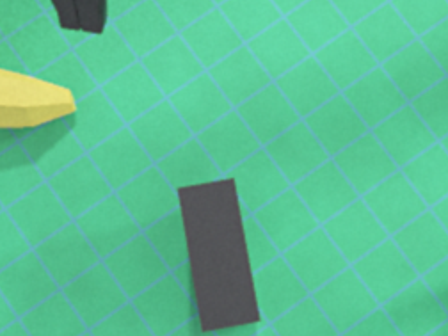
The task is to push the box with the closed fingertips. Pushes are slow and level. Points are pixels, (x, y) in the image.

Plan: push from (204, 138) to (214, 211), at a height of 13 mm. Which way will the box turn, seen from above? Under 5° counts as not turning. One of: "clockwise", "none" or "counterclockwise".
none
